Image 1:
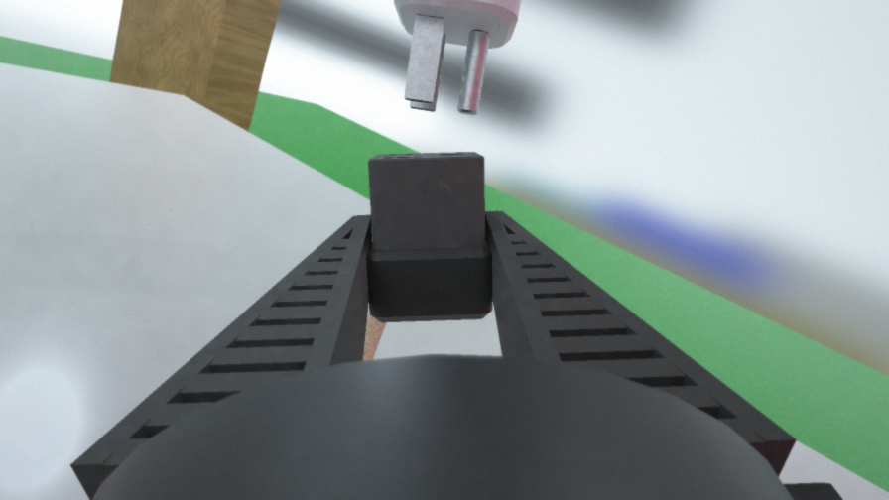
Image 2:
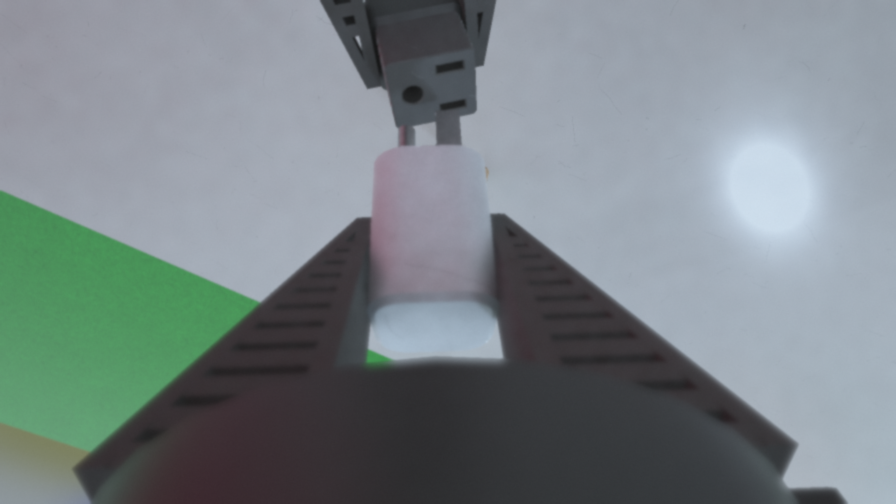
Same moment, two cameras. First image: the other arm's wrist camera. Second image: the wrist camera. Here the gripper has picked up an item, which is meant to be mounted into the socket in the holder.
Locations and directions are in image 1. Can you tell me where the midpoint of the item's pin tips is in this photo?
(442, 109)
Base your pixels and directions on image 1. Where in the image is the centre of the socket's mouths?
(426, 155)
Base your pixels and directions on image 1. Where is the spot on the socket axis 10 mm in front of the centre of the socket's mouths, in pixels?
(424, 109)
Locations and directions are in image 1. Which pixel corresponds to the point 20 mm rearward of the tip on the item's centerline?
(455, 20)
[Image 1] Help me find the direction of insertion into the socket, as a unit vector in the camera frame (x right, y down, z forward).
[0.03, 0.98, 0.21]
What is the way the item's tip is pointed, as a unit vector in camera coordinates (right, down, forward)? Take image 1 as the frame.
[-0.15, 0.98, 0.12]
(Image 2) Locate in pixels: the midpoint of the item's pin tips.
(428, 129)
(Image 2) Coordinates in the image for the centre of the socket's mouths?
(433, 91)
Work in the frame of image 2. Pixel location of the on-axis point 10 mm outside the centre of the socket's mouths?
(441, 113)
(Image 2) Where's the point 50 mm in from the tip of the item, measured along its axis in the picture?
(433, 294)
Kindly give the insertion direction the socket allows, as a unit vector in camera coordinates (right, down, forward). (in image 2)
[-0.20, -0.77, 0.60]
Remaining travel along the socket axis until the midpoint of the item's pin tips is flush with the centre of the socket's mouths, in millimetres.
10.0 mm
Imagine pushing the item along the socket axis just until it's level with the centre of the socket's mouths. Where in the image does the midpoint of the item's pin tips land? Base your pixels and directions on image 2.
(421, 106)
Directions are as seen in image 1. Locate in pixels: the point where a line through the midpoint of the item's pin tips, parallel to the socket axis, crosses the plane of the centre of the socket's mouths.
(443, 153)
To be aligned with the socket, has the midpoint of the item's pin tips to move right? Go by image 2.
Yes
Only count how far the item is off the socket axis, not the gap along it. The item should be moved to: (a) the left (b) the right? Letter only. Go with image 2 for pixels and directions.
b
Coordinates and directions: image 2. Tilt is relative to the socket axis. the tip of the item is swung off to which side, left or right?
right
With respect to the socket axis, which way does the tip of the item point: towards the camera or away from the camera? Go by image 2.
Towards
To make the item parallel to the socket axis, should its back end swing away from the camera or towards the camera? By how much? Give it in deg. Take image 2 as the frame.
Towards, 4°
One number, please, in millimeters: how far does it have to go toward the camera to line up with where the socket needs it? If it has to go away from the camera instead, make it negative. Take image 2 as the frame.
+3.6 mm
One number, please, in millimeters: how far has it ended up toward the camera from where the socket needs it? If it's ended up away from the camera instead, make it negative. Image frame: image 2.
-3.6 mm
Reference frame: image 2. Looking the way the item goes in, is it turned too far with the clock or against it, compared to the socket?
With it
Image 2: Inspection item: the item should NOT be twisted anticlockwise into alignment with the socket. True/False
False
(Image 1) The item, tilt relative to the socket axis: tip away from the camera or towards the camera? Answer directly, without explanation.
Towards
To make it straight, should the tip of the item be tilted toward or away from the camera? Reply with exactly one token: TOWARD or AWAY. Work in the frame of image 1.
AWAY
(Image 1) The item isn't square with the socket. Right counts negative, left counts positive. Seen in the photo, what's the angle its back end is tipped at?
-10°
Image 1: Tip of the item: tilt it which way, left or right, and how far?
10° to the right
